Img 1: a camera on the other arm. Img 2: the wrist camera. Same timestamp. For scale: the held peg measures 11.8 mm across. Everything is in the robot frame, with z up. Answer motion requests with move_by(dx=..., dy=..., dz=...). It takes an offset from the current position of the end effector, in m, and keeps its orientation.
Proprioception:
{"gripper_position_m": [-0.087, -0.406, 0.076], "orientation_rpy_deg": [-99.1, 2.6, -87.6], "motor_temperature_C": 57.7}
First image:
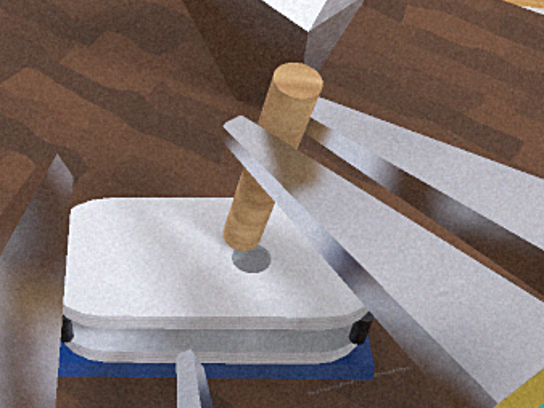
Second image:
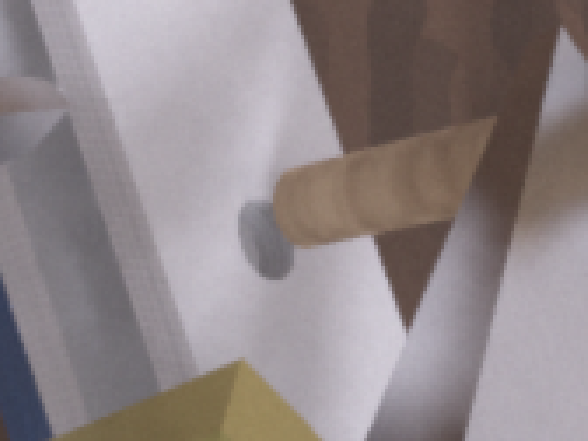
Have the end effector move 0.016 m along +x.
move_by(dx=0.016, dy=0.000, dz=0.000)
